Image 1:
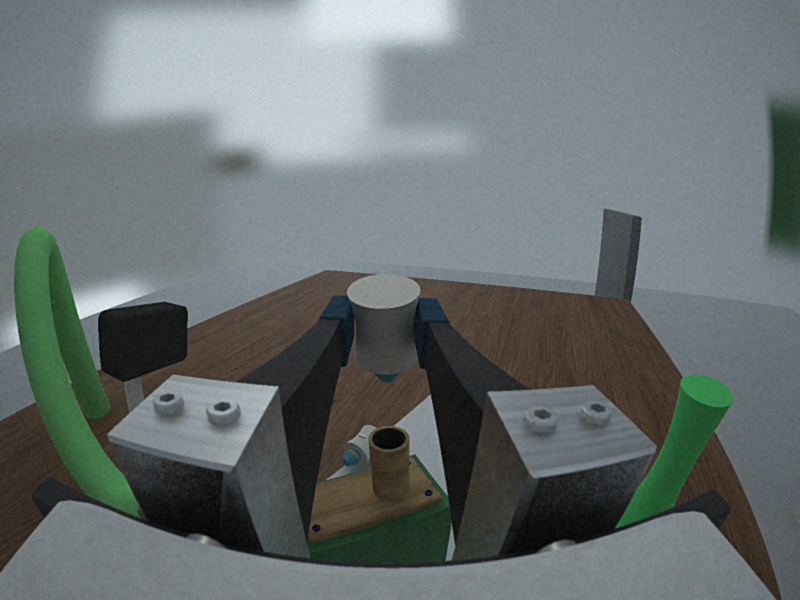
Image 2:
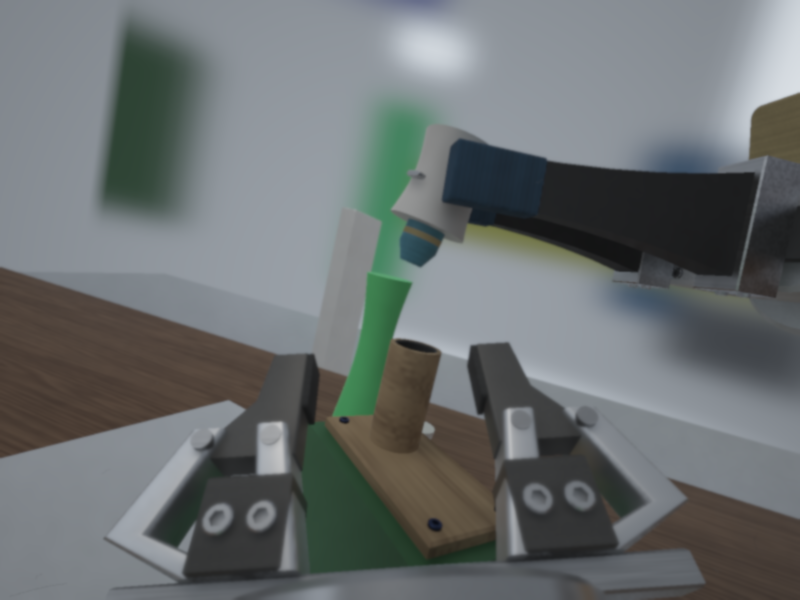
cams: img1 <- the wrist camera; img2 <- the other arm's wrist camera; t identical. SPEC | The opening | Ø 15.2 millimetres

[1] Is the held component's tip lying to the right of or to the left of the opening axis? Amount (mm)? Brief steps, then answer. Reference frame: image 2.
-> Tip at [410, 263], opening at [416, 346]
Gap along the axis ≈ 30.4 mm
Pushed straight in, it lands at [392, 341]
Its miss has a component of 24.3 px left
Scale that way ≈ 2.62 px/mm
Offset = 24.3 / 2.62 = 9.3 mm
Answer: Left, 9.3 mm

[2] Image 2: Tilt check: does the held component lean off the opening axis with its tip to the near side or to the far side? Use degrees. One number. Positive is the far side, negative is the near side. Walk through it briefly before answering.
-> If it were straight, the held component would be seen about 89° from end-on
It's seen about 91° from end-on
Its top leans 91 - 89 = 2° to the far side, so its tip points to the near side
Answer: -2

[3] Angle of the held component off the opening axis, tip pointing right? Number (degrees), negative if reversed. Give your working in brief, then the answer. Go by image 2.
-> Tip at [410, 263]
20 mm back along its center line: [432, 213]
If it were straight, that would be at [422, 209]
The difference has a component of 10.5 px right
At about 2.73 px/mm, that's 10.5 / 2.73 = 3.8 mm
Its top leans asin(3.8 / 20) = 11° that way, so its tip points left
Answer: -11

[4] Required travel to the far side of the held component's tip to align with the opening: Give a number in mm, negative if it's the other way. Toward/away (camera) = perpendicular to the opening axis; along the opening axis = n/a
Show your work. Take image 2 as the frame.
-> Image 2: tip at [410, 263], opening at [416, 346]
Image 1: tip at [387, 376], opening at [388, 438]
Let g be the gap along the axis, d the offset away from image 2's camera, and s the offset to the right in image 2
s ≈ -9.3 mm
In image 2 it looks 29.2 mm out along the axis: 0.98 g + 0.21 d + 0.01 s = 29.2
In image 1 it looks 0.5 mm across the axis (right is positive): 0.97 d - 0.24 s = 0.5
Solving: g = 30.3 mm, d = -1.8 mm
Answer: +1.8
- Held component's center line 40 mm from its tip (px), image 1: [384, 303]
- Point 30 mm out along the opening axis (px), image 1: [386, 388]
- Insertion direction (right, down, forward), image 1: [0.01, 0.96, 0.29]
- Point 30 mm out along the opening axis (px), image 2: [434, 269]
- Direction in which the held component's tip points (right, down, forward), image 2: [-0.41, 0.91, 0.08]
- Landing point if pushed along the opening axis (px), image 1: [389, 426]
